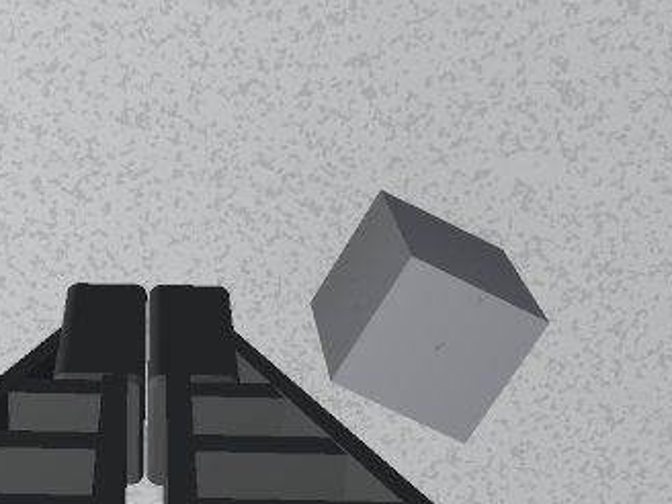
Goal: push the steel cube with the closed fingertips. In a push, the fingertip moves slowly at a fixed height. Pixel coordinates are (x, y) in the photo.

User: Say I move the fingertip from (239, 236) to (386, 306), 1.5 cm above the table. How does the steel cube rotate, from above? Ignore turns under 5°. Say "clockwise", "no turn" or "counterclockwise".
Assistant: no turn
